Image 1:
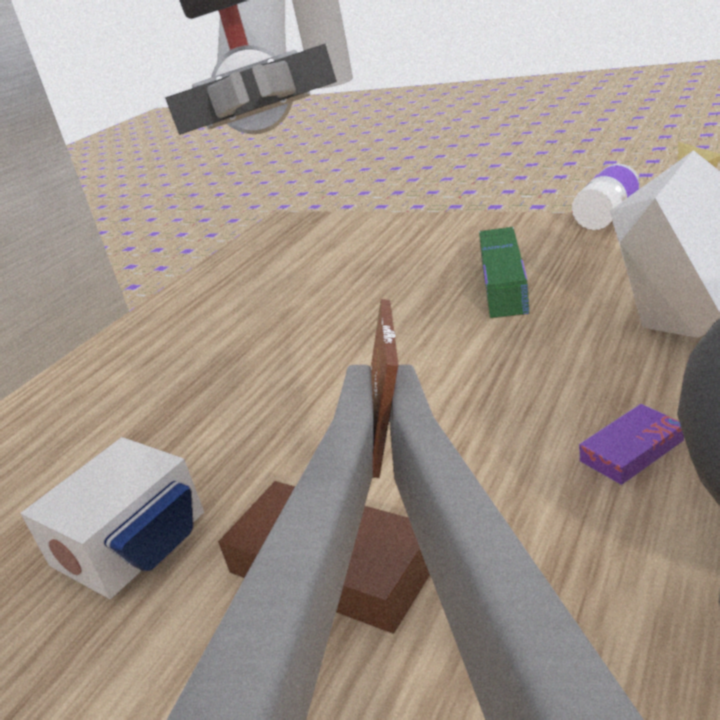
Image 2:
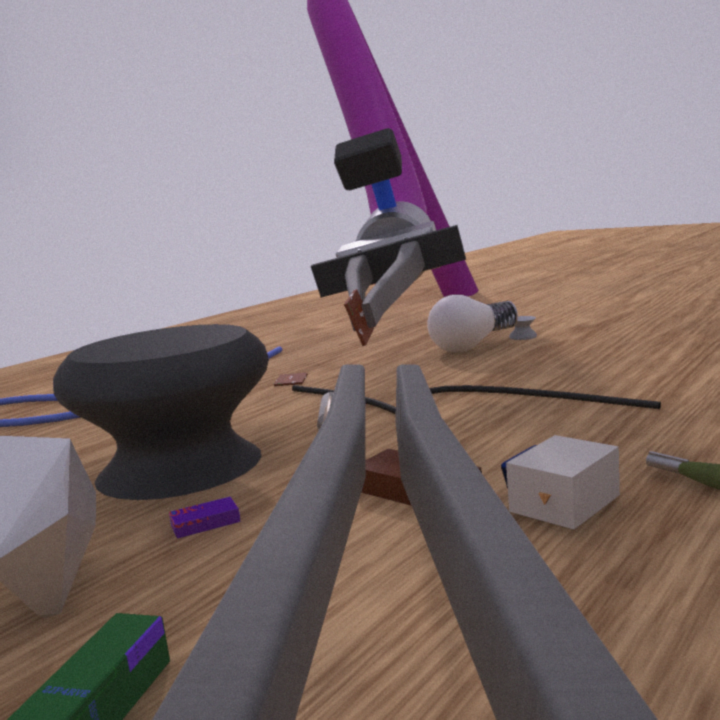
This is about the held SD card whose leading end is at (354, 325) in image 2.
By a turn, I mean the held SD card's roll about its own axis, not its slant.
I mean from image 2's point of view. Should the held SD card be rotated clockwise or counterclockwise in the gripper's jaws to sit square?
Clockwise

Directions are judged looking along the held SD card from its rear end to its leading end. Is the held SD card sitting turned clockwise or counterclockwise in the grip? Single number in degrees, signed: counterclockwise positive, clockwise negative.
-7.2

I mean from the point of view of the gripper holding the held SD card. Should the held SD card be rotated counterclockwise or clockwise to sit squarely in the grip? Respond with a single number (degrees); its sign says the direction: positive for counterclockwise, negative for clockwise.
7.2

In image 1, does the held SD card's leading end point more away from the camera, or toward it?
Away
